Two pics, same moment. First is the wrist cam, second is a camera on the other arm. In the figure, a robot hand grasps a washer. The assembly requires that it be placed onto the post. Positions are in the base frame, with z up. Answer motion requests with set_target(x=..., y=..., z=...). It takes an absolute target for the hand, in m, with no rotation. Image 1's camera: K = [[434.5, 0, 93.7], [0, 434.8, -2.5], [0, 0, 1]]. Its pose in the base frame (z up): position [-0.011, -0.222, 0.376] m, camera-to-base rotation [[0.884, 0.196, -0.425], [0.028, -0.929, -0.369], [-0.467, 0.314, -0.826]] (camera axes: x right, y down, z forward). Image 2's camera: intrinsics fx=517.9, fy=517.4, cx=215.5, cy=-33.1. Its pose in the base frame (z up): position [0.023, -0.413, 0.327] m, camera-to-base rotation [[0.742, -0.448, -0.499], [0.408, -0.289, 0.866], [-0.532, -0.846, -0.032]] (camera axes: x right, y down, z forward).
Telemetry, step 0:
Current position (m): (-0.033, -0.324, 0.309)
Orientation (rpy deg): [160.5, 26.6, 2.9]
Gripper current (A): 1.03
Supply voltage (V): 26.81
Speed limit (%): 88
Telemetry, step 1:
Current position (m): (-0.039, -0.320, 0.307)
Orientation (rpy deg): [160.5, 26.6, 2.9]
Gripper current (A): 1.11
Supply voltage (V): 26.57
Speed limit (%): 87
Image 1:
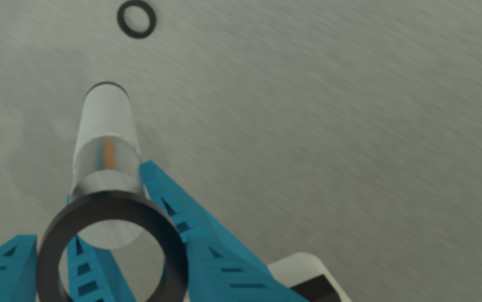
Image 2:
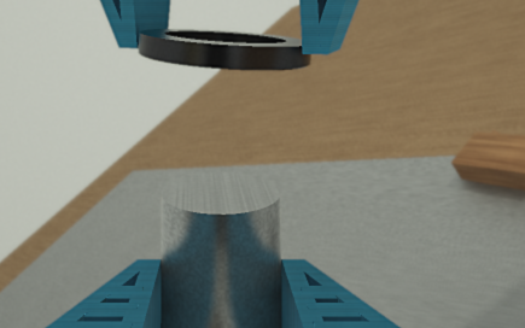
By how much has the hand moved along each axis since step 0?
(-0.006, 0.004, -0.002)
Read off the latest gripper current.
1.11 A
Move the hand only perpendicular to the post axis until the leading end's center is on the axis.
set_target(x=-0.039, y=-0.321, z=0.307)
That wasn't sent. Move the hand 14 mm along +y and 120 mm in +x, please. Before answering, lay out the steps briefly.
Now at (-0.039, -0.320, 0.307)
Move by (0.120, 0.014, 0.000)
x: -0.039 + 0.120 = 0.081
y: -0.320 + 0.014 = -0.306
z: 0.307 + 0.000 = 0.307
Final answer: set_target(x=0.081, y=-0.306, z=0.307)
